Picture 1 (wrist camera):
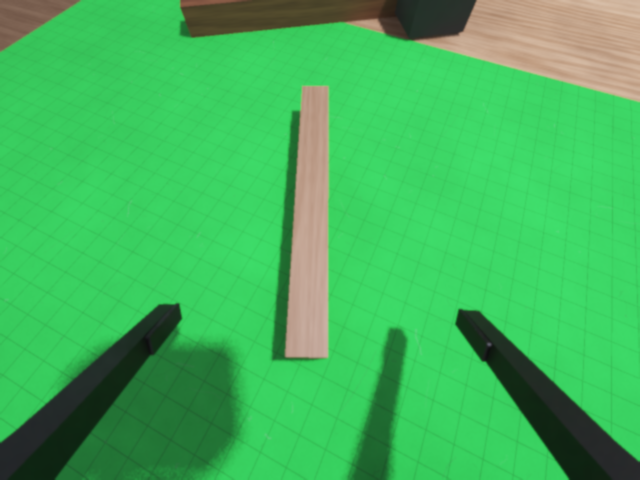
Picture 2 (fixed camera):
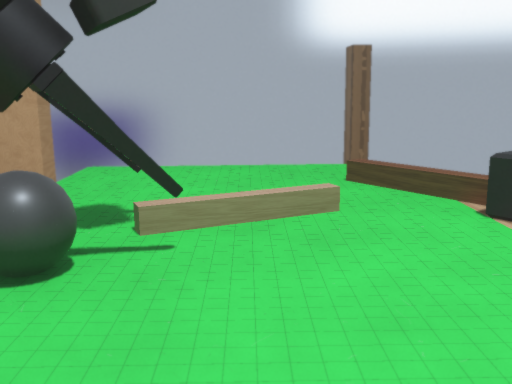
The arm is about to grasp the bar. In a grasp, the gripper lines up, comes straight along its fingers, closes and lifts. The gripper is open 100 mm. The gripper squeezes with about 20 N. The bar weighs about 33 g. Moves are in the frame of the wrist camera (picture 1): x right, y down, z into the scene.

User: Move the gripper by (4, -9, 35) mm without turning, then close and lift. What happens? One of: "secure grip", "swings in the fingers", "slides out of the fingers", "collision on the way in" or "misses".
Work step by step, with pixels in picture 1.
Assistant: Open fingertips: (225, 273) and (427, 277)
Their height above the table: 9 mm
Way in: clear.
The fingers overlap it by 19 mm from their tips.
Width at the pads: 17 mm
Once gripped, the pads press on it head-on.
Weight: about 33 g
Center of mass: (312, 199)
The pads can hold that.
Answer: secure grip
